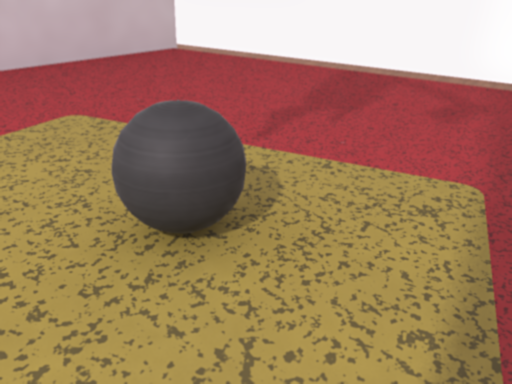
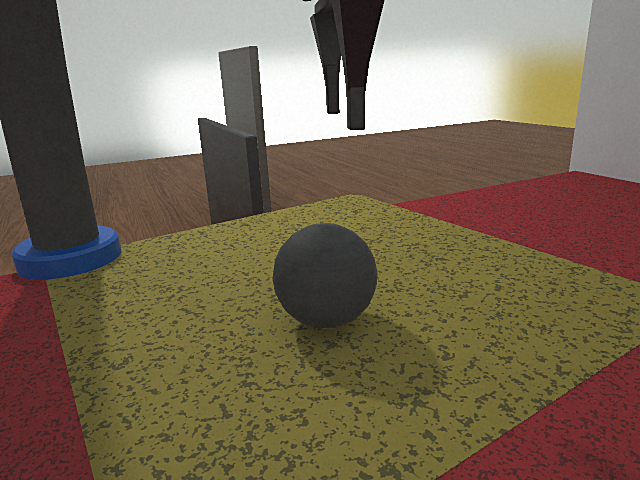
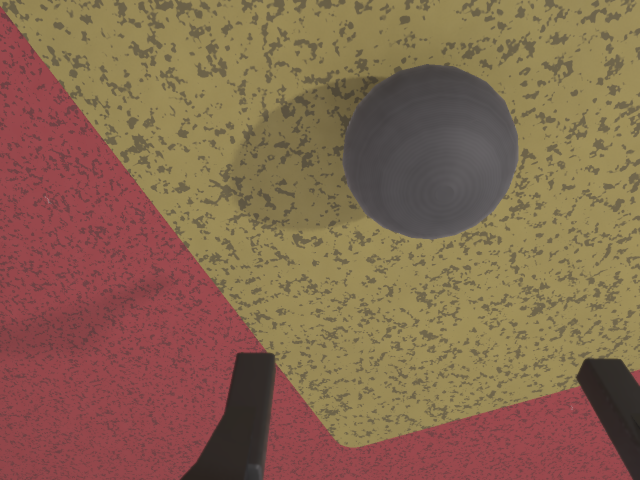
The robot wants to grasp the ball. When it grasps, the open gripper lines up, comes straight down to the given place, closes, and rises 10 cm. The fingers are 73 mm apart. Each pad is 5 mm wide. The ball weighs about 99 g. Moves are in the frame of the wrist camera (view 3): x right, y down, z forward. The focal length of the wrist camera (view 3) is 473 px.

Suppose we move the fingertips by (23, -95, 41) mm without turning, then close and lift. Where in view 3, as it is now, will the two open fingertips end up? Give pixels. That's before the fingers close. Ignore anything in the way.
(356, 40) and (580, 43)

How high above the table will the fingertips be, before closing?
48 mm

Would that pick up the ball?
No.

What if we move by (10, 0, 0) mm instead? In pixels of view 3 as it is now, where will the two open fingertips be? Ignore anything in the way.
(318, 362) and (621, 367)

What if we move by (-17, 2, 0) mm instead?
(205, 369) and (507, 375)
